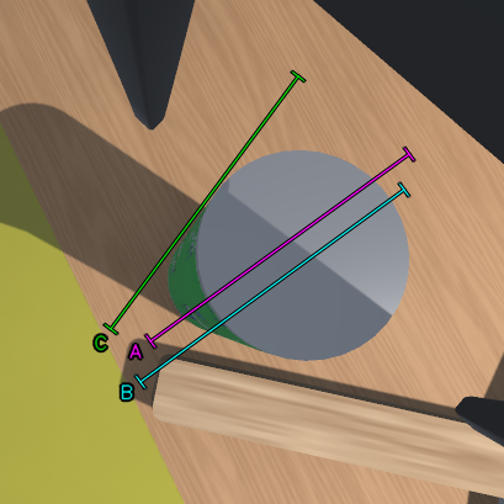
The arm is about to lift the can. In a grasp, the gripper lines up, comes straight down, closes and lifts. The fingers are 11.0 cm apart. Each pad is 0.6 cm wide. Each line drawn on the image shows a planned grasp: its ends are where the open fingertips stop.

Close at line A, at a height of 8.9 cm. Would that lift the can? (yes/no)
yes
